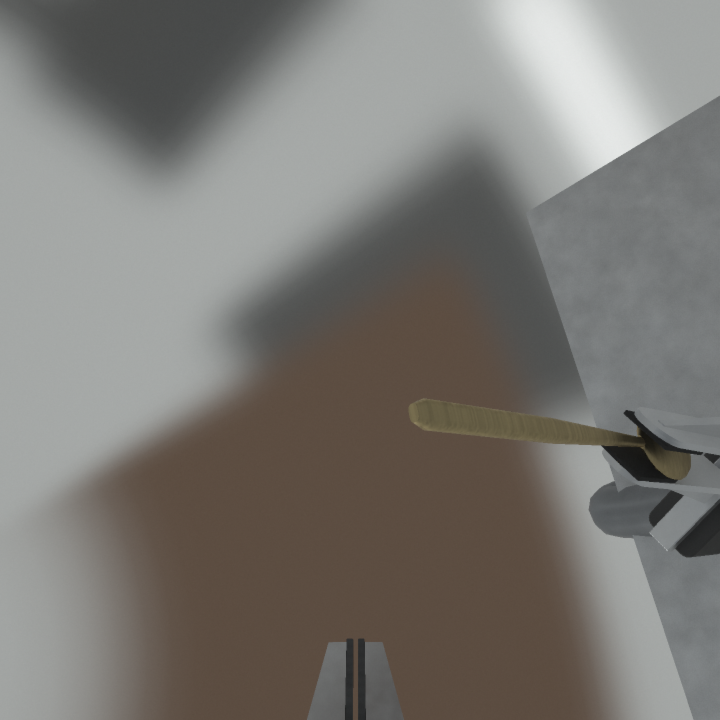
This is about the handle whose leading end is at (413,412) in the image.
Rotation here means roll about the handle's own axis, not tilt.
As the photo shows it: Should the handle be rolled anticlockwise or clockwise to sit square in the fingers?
anticlockwise
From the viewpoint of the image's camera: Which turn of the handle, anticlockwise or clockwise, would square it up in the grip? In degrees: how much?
31 deg anticlockwise
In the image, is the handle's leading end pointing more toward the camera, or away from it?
toward
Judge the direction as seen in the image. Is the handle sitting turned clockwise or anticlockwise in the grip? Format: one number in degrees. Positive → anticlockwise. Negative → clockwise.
-31
